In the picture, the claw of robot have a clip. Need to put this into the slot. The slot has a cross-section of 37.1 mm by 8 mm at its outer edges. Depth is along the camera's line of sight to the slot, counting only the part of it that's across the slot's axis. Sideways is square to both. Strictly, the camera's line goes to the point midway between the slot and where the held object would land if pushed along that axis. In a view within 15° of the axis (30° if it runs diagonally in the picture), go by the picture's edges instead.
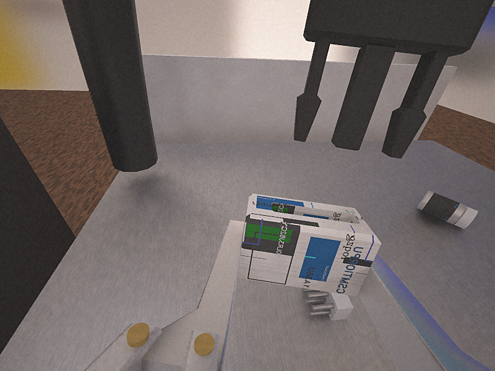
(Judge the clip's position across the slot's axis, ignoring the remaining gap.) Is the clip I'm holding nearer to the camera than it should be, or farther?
It's nearer than it should be.
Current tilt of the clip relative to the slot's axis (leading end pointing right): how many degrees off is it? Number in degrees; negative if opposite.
-1
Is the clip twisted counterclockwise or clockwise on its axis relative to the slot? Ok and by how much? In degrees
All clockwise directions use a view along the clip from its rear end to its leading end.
clockwise, 6°
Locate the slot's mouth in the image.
(314, 212)
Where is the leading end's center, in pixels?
(343, 146)
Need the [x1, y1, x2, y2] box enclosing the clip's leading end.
[293, 136, 402, 159]
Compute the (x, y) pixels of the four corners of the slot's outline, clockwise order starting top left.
(271, 202), (353, 213), (361, 224), (272, 211)
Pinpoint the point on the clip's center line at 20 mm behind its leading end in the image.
(367, 77)
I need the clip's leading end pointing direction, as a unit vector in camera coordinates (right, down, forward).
[-0.13, 0.90, 0.41]
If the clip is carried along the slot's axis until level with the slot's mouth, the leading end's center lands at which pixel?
(318, 228)
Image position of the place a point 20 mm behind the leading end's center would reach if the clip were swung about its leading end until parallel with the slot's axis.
(365, 77)
